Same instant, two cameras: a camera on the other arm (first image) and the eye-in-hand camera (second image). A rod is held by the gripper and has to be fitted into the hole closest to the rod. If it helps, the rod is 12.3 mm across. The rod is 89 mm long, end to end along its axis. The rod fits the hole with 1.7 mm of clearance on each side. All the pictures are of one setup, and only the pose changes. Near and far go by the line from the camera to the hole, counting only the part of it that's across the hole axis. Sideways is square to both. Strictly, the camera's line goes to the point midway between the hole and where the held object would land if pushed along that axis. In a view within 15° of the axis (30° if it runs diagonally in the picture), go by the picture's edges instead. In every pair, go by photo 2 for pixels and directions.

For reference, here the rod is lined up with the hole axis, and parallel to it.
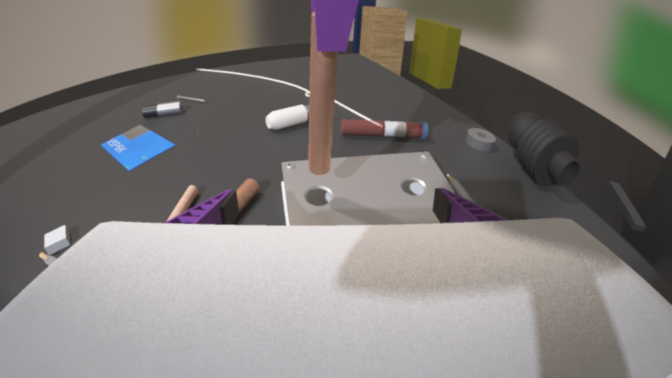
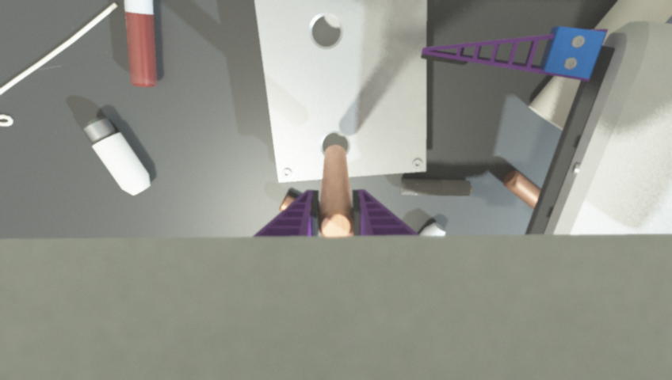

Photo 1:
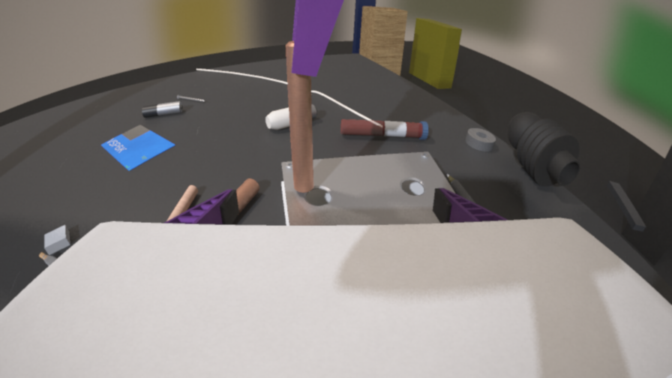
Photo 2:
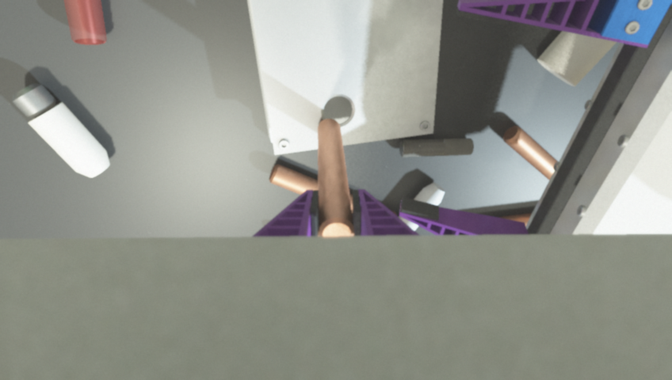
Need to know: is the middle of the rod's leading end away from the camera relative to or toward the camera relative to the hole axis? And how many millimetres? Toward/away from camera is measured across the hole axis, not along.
Away, 5.5 mm
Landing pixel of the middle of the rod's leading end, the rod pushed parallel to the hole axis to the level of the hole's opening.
[328, 127]

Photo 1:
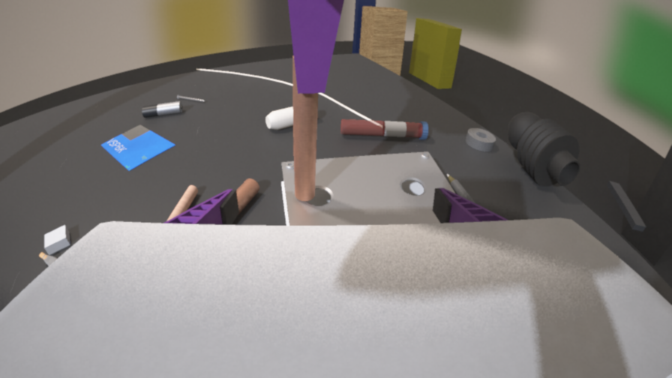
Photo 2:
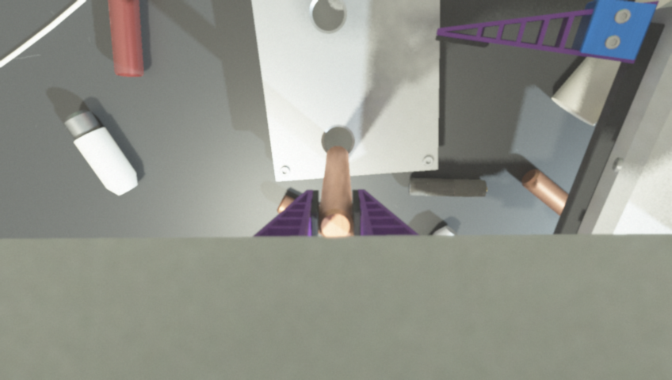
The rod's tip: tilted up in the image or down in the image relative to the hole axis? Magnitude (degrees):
0 degrees
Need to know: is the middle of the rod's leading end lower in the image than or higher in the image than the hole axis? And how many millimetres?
Lower, 8.4 mm
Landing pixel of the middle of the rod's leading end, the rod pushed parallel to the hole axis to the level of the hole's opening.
[337, 156]

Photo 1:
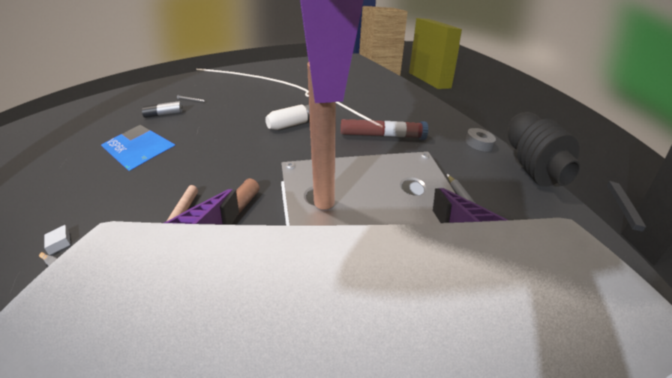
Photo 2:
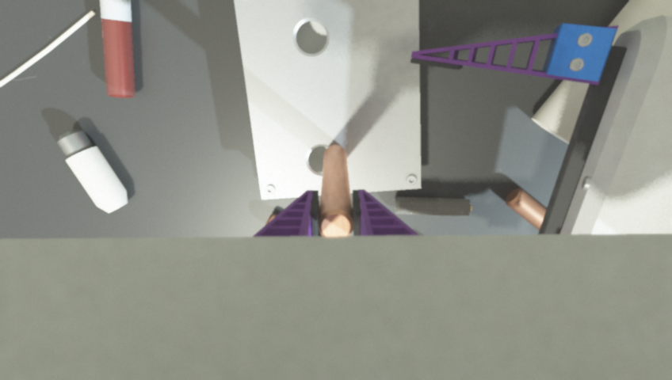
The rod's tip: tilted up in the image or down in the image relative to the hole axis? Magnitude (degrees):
Up, 3 degrees
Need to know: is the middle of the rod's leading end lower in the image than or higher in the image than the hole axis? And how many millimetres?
Higher, 3.0 mm
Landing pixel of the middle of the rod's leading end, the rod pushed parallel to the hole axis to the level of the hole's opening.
[335, 155]

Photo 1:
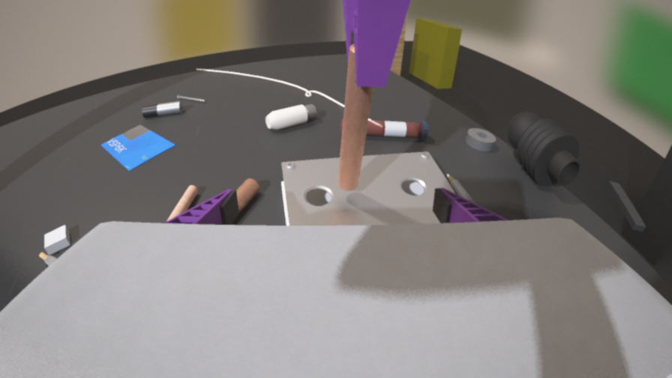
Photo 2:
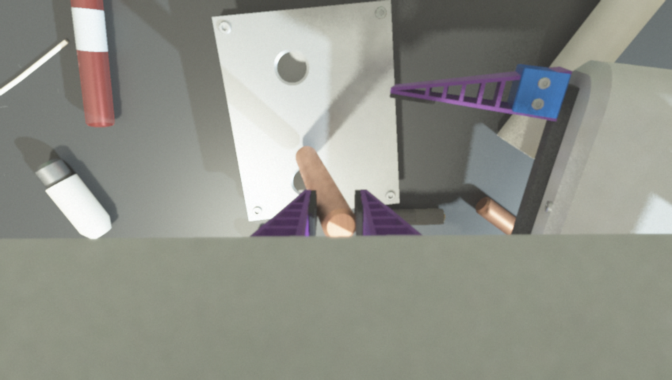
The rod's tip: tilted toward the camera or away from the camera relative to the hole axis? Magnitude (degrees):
Toward, 1 degree
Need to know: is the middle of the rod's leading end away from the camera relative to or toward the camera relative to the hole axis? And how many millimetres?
Toward, 17.3 mm
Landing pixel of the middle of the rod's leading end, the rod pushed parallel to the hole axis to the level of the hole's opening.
[305, 152]

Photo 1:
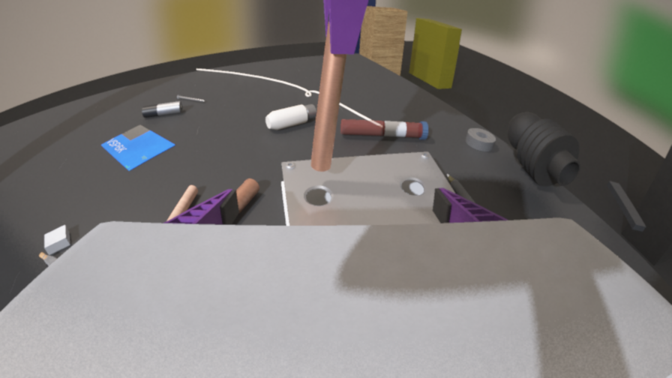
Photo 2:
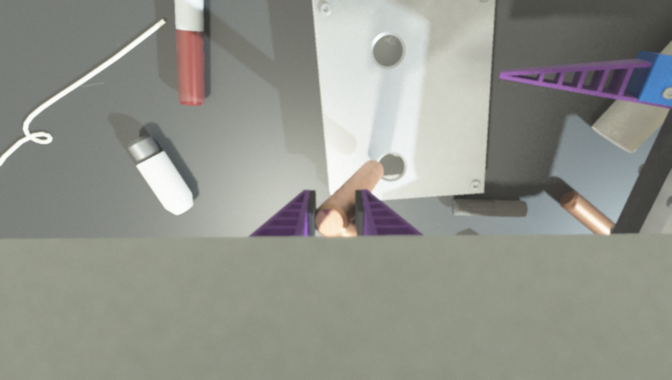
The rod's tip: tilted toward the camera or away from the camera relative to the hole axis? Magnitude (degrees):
Away, 11 degrees
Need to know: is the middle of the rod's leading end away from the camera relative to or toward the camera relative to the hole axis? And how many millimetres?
Toward, 6.0 mm
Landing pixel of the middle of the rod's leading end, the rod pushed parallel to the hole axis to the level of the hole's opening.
[370, 163]
